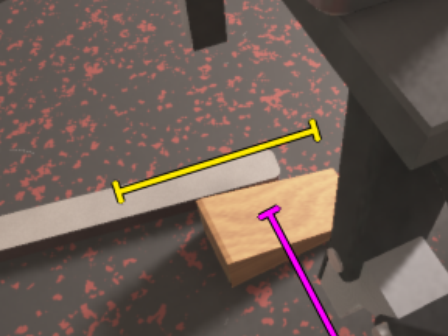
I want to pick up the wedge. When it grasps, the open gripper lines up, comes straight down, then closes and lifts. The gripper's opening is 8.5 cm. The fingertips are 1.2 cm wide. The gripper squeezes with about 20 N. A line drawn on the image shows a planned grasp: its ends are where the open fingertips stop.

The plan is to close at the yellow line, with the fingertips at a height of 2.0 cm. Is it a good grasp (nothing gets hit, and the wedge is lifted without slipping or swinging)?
No
